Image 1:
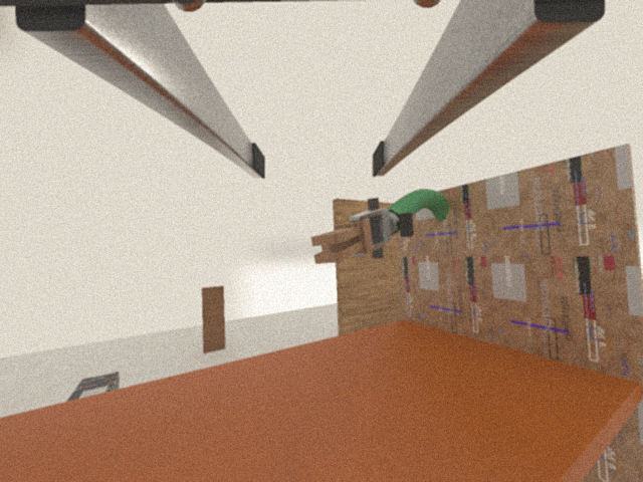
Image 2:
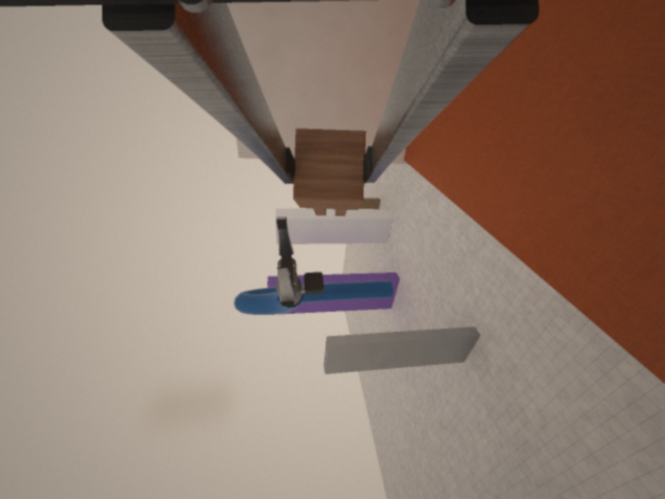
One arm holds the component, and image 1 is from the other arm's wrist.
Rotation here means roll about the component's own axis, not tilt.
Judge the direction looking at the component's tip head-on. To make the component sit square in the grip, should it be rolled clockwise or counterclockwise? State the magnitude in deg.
3.1 degrees clockwise
